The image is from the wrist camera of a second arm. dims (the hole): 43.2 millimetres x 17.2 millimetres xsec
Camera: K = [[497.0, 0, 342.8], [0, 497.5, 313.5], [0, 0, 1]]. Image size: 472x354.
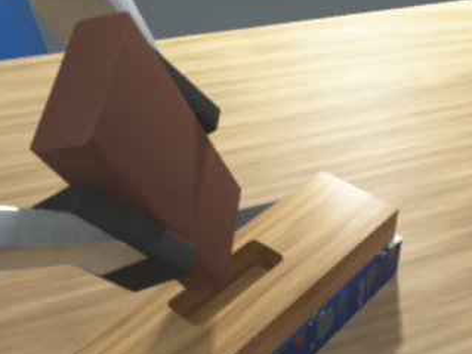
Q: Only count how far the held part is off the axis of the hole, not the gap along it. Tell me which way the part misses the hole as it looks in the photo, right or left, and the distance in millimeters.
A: Left, 1.3 millimeters
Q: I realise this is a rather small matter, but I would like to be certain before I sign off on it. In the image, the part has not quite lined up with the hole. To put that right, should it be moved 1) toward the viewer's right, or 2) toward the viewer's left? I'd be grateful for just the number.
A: 1
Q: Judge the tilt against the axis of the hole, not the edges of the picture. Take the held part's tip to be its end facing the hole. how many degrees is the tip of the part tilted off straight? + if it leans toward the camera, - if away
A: -10.8°
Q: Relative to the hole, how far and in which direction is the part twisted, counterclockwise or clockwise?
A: It's twisted 33.8° counterclockwise.
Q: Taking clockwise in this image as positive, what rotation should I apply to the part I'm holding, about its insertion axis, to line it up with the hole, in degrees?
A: +33.8°
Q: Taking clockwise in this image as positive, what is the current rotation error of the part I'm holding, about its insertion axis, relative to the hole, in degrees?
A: -33.8°
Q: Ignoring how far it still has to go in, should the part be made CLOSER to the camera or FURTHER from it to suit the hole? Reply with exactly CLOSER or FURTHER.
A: CLOSER
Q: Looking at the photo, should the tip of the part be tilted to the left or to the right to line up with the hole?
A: To the left.
